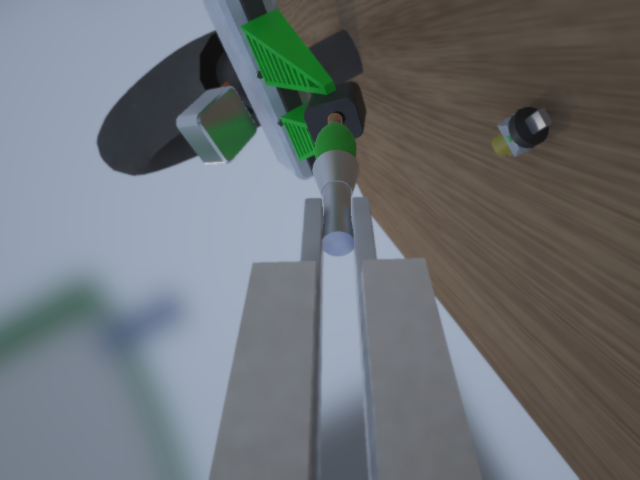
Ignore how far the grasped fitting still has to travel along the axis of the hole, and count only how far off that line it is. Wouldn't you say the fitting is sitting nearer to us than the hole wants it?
Yes
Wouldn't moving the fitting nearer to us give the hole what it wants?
No
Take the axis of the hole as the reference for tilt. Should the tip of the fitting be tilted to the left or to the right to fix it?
The tip should be tilted to the right.
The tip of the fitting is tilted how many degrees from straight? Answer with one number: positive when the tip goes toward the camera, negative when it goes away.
-2°
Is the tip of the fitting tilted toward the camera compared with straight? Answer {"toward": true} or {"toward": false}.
{"toward": false}
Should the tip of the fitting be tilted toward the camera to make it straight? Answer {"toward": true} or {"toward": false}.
{"toward": true}
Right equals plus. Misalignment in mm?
-1.4 mm
